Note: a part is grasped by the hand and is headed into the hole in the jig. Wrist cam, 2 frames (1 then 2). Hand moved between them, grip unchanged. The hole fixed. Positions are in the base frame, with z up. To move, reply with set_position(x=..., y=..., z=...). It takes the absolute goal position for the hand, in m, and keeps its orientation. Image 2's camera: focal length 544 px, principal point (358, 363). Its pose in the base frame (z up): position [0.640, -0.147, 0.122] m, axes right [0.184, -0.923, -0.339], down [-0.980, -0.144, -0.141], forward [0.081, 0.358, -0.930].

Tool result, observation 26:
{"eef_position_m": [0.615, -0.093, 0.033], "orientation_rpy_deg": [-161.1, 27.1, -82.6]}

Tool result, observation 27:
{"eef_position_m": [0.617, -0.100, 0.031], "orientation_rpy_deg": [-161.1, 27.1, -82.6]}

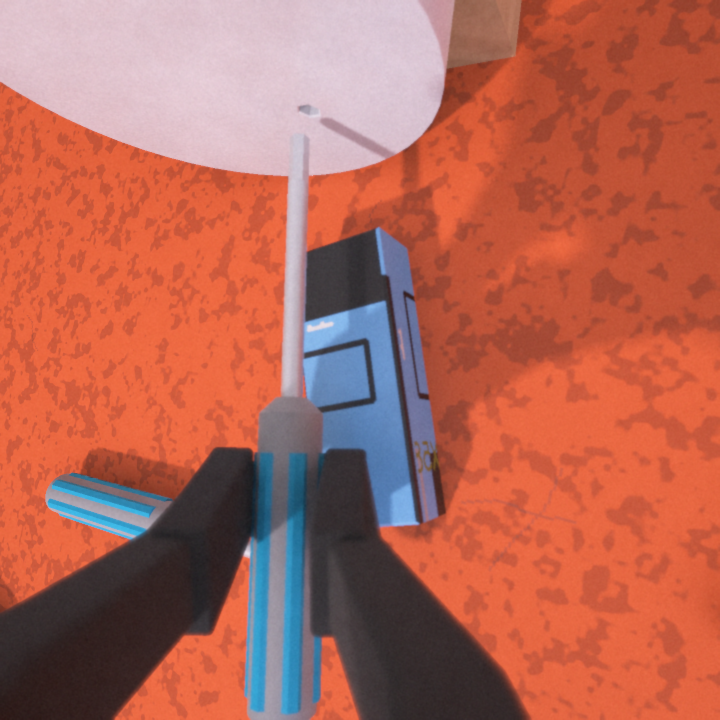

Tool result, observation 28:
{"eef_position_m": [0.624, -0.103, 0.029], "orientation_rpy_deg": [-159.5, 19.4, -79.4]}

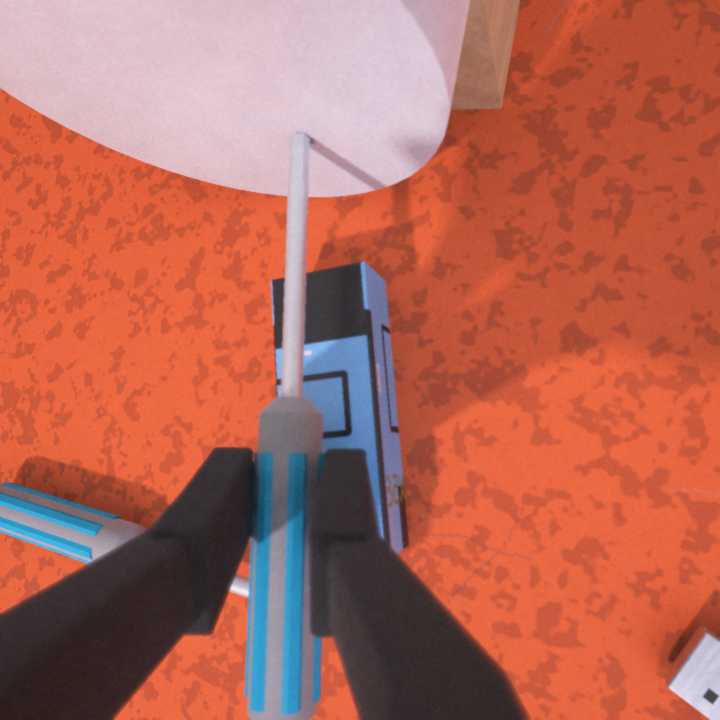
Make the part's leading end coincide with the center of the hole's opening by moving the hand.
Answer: set_position(x=0.624, y=-0.103, z=0.027)

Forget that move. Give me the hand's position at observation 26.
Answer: [0.615, -0.093, 0.033]
